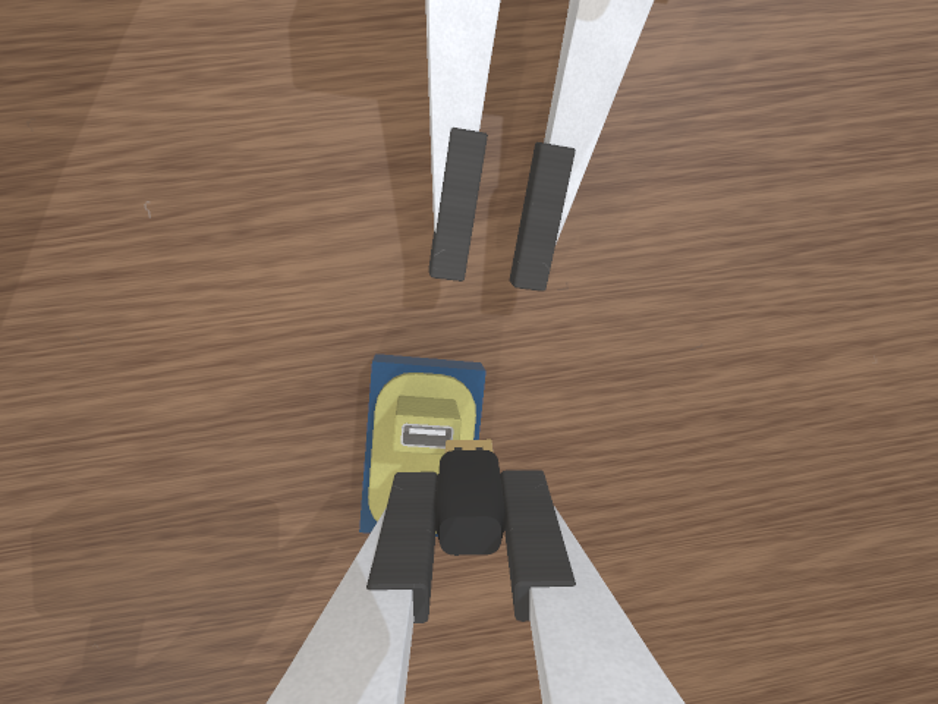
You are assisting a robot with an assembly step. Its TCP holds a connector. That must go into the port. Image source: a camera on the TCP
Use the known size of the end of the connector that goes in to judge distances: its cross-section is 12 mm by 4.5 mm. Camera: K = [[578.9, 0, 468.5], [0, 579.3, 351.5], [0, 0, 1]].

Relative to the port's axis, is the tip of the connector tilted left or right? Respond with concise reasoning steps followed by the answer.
Tip at x=468, y=447
30 mm back along its center line: x=469, y=506
If it were straight, that would be at x=481, y=493
The difference has a component of 13.8 px left
At about 4.73 px/mm, that's 13.8 / 4.73 = 2.9 mm
Its tail end leans asin(2.9 / 30) = 6° that way, so its tip points right
Final answer: right
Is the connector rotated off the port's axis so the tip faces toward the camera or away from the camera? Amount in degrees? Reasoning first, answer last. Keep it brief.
Tip at x=468, y=447
30 mm back along its center line: x=469, y=506
If it were straight, that would be at x=481, y=493
The difference has a component of 12.1 px away from the camera
At about 4.46 px/mm, that's 12.1 / 4.46 = 2.7 mm
Its tail end leans asin(2.7 / 30) = 5° that way, so its tip points toward the camera
Final answer: toward, 5 deg
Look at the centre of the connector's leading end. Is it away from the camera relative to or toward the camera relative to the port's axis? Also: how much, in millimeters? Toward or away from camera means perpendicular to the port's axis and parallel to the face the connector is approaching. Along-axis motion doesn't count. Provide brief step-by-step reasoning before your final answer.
Tip at x=468, y=447, port at x=427, y=436
Gap along the axis ≈ 3.1 mm
Pushed straight in, it lands at x=467, y=443
Its miss has a component of 14.8 px away from the camera
Scale that way ≈ 3.61 px/mm
Offset = 14.8 / 3.61 = 4.1 mm
Final answer: away, 4.1 mm
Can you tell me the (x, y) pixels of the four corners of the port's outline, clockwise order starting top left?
x=404, y=425, x=451, y=428, x=450, y=447, x=402, y=443
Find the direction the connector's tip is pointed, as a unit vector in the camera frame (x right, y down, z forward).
[-0.01, -0.26, 0.97]
